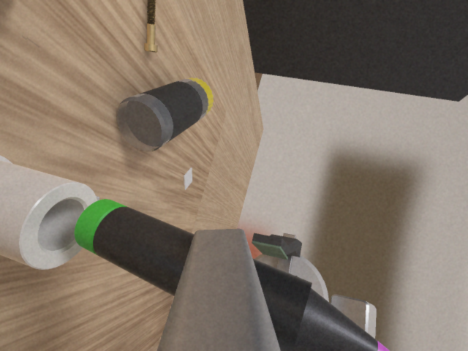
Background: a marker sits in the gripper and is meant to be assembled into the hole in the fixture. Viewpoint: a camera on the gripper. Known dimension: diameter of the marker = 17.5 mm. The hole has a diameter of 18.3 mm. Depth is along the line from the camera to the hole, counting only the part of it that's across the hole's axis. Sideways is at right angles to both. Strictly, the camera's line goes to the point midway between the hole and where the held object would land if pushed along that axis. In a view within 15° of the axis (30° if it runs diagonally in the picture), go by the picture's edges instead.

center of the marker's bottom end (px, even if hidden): [96, 222]
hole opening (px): [65, 225]
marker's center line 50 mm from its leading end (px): [225, 282]
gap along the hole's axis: 11 mm

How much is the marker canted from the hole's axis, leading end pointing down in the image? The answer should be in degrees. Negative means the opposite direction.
-6

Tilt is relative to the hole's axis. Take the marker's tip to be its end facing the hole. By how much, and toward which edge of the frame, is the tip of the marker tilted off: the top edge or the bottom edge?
6° toward the top edge
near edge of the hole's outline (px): [45, 219]

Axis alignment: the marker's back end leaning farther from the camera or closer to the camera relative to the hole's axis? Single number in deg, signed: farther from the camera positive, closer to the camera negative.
-7

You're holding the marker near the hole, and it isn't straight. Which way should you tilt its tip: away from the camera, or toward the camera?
toward
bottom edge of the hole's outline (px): [52, 251]
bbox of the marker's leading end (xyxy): [75, 200, 115, 244]
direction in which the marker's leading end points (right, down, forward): [-0.89, -0.26, 0.36]
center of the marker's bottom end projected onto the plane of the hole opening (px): [71, 214]
